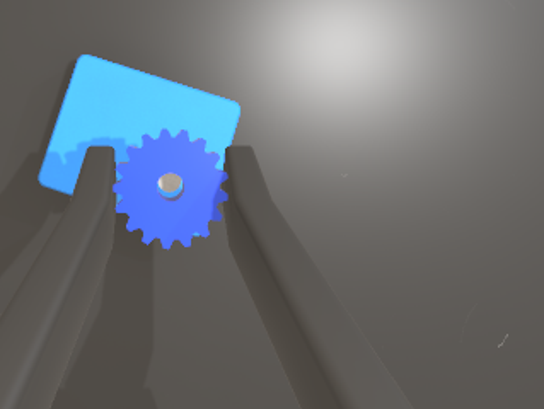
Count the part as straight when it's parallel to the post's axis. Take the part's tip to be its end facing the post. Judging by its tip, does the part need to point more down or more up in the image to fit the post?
up
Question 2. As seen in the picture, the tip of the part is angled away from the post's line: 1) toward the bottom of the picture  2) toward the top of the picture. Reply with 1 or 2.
1
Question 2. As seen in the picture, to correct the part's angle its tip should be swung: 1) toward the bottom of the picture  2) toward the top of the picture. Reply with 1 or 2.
2
